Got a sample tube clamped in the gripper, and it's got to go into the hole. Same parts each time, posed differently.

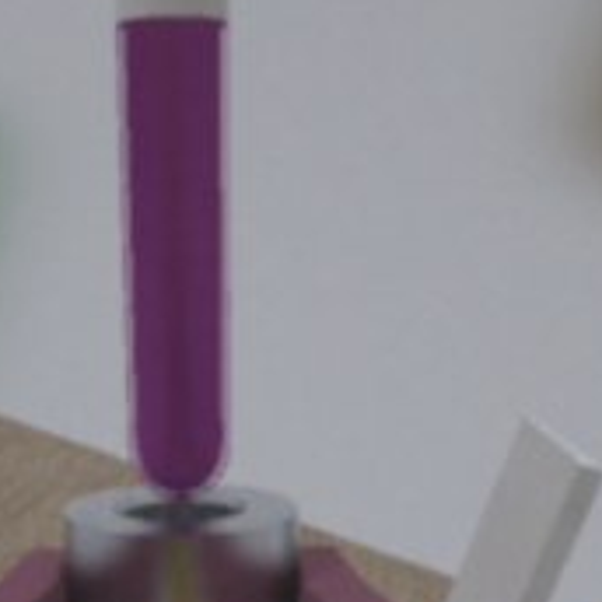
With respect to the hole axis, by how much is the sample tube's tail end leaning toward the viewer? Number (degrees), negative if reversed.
0
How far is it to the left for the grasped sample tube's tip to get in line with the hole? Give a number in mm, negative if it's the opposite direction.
0
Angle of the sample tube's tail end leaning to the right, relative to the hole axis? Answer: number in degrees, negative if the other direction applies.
0
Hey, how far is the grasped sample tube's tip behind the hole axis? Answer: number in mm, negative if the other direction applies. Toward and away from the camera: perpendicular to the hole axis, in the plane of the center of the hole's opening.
0
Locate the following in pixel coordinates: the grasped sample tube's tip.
[180, 497]
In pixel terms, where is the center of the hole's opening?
[180, 506]

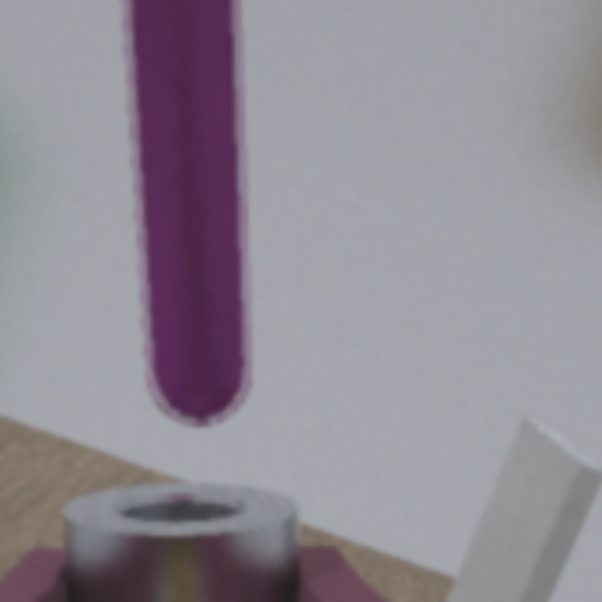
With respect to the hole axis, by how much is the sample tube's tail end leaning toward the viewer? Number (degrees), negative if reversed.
6
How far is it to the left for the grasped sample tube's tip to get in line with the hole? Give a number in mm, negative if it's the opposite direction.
3
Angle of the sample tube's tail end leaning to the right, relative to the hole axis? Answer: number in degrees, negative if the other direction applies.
-2
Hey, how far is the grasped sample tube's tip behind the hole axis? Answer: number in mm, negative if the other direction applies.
-3
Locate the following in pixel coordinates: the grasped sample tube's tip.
[201, 424]
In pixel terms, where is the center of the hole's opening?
[180, 506]

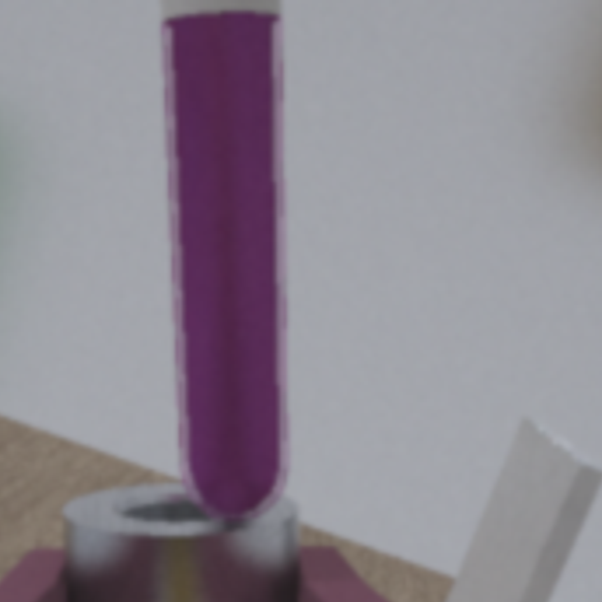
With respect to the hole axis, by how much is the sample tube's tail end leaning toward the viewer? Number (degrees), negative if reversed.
1
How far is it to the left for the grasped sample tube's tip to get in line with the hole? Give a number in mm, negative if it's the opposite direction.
6
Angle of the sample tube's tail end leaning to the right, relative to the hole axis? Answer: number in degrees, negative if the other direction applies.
-1
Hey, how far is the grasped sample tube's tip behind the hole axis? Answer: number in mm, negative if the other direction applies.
-8
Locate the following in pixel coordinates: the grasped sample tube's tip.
[235, 519]
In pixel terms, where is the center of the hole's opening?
[180, 506]

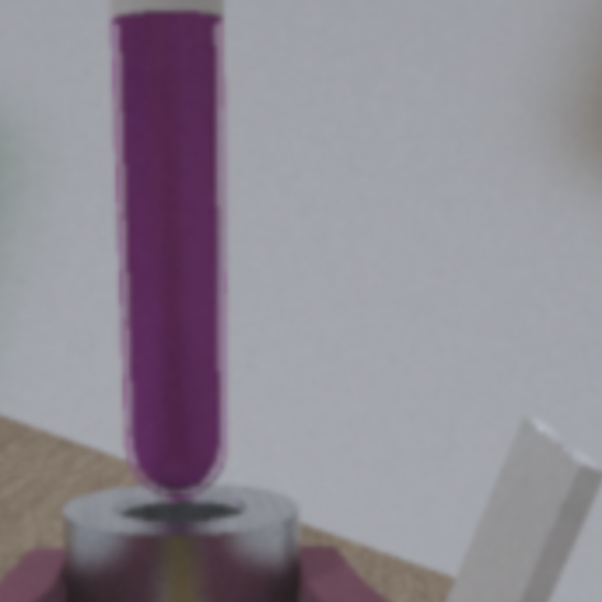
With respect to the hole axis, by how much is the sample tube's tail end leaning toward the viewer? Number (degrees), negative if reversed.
0
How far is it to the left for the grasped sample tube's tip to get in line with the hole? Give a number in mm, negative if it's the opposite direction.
0
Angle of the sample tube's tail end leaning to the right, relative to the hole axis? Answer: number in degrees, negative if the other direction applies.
0
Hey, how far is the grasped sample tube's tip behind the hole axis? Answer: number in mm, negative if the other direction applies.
-1
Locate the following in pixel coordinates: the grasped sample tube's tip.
[177, 496]
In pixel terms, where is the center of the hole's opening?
[180, 506]
